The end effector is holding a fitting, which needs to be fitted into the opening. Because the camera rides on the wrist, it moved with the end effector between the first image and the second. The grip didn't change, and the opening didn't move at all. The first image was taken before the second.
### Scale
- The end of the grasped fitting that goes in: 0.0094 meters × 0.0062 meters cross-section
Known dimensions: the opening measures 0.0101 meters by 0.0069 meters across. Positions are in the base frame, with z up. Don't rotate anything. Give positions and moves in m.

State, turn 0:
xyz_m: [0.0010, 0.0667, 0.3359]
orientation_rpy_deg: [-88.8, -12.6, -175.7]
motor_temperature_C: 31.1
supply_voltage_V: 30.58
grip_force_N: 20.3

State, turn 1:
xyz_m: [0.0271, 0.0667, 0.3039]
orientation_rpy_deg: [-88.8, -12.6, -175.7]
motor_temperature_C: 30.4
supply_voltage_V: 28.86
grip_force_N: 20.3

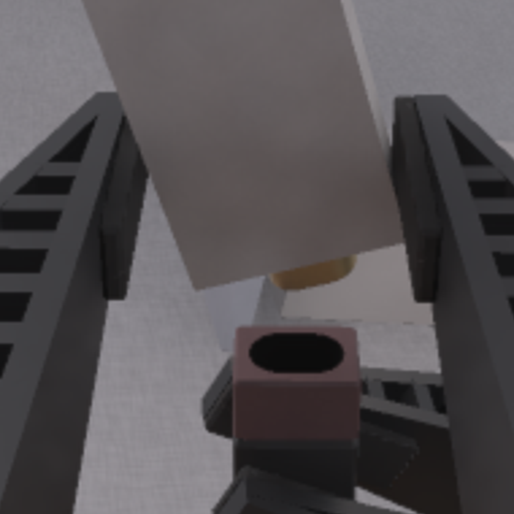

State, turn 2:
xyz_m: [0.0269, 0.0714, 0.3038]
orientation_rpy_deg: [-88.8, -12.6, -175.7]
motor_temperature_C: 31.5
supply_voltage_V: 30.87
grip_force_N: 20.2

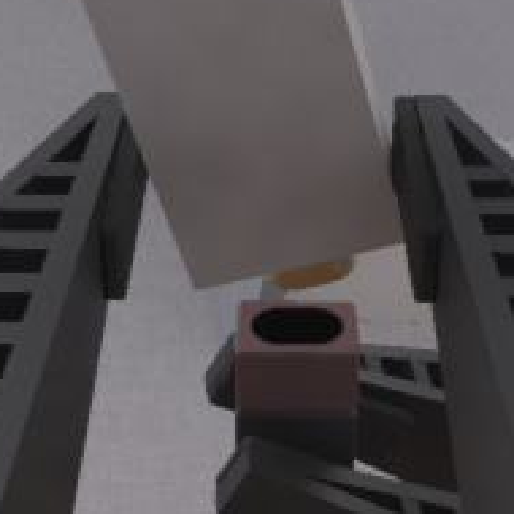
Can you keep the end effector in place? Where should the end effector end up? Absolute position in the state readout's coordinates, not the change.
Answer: [0.0269, 0.0714, 0.3038]
